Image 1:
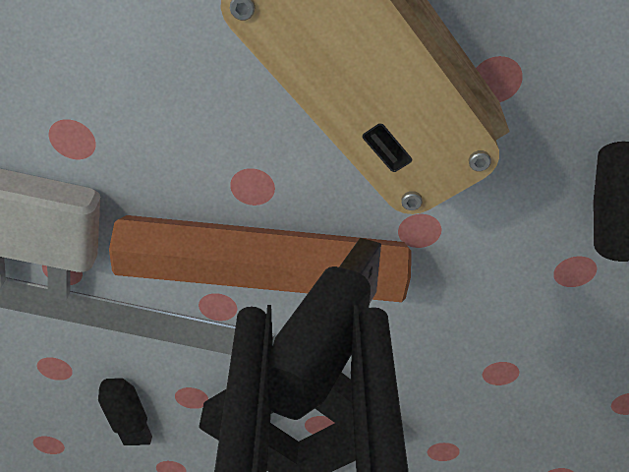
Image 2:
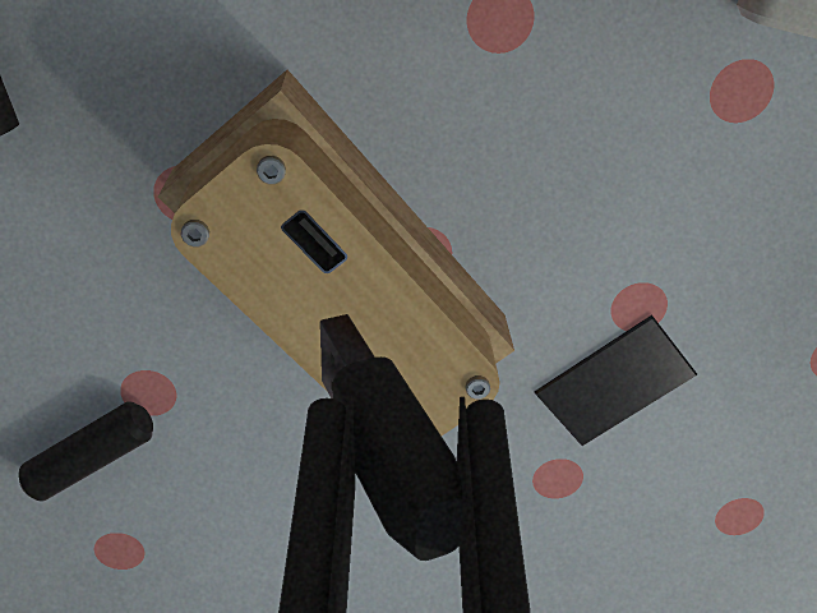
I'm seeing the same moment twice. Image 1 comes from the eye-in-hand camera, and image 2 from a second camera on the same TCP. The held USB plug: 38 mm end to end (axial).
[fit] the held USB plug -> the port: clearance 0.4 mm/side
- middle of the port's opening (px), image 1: (387, 148)
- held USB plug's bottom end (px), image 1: (368, 265)
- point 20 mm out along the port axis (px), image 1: (391, 196)
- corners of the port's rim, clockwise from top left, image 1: (362, 135), (380, 124), (411, 160), (393, 171)
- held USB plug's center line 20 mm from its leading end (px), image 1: (329, 325)
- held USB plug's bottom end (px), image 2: (334, 347)
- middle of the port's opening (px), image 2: (314, 242)
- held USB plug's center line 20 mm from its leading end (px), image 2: (384, 433)
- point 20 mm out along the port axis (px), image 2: (308, 291)
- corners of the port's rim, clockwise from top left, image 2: (281, 227), (302, 210), (346, 257), (326, 272)
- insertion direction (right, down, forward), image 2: [-0.04, -0.49, 0.87]
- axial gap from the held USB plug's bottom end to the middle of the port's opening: 41 mm
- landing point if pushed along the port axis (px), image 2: (341, 235)
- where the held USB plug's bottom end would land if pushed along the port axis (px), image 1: (365, 152)
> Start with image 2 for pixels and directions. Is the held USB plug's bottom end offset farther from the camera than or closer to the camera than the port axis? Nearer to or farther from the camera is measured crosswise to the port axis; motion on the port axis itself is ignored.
closer
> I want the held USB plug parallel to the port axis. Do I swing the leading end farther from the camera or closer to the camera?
farther
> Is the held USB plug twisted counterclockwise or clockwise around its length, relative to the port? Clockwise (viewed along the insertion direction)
clockwise
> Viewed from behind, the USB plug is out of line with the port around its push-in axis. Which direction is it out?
Clockwise
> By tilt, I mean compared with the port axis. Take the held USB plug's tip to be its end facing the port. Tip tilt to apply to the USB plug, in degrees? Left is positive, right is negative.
-22°
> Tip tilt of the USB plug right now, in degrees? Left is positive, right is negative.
+22°
